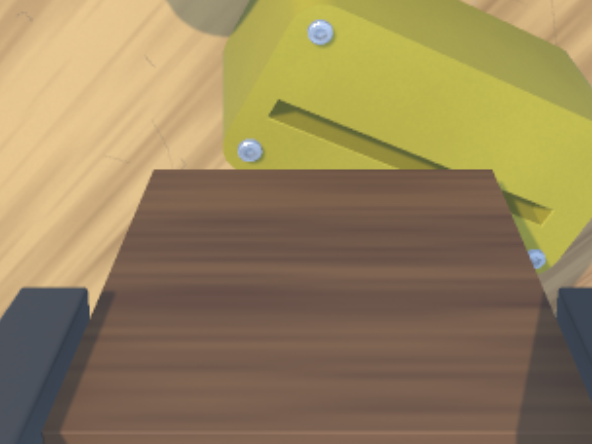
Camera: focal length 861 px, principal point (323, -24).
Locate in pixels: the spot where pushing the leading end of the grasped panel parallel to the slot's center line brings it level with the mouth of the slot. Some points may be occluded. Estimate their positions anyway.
(320, 161)

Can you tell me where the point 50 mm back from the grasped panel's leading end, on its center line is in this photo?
(323, 353)

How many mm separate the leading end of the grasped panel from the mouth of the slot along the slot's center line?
5 mm

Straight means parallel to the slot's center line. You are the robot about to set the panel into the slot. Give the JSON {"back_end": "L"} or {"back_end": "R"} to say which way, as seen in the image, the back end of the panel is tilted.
{"back_end": "L"}

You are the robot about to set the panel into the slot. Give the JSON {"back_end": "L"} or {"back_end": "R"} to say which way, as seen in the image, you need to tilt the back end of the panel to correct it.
{"back_end": "R"}

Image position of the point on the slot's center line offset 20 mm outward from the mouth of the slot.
(440, 236)

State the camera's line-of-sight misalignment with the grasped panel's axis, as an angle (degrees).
26°

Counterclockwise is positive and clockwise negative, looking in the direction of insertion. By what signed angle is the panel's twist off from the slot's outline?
+28°

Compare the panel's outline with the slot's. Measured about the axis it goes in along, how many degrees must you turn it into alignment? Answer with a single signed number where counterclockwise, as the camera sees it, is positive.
-28 degrees

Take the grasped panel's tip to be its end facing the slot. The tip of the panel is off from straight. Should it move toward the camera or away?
toward

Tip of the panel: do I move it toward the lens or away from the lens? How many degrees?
Toward the lens, 12°

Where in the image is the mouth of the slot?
(417, 166)

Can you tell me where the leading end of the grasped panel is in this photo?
(323, 178)

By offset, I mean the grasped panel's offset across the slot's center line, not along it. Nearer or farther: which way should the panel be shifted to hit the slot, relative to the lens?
Farther

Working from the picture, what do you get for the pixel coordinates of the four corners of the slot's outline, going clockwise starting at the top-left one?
(278, 100), (553, 211), (541, 226), (268, 118)

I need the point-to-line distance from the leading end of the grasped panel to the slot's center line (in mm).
19 mm
